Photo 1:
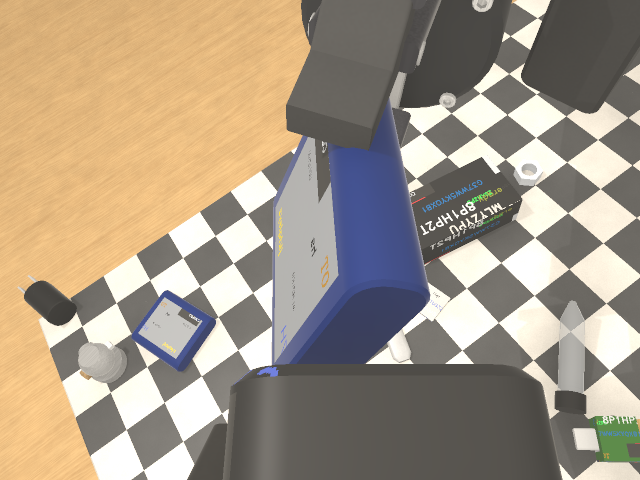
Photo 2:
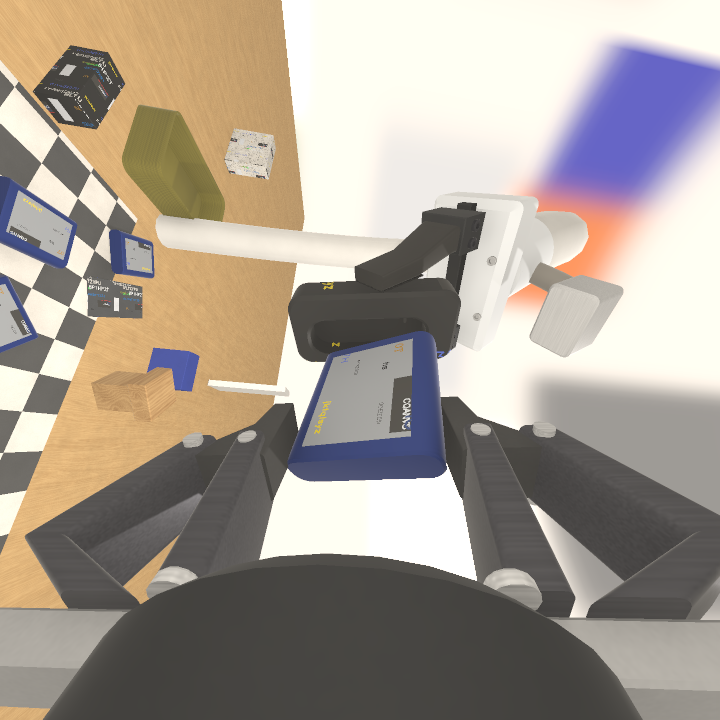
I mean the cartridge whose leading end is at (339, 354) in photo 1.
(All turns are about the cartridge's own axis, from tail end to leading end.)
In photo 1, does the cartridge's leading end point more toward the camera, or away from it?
toward

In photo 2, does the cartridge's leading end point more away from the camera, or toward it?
away

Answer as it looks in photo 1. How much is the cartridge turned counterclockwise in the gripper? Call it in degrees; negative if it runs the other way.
-19
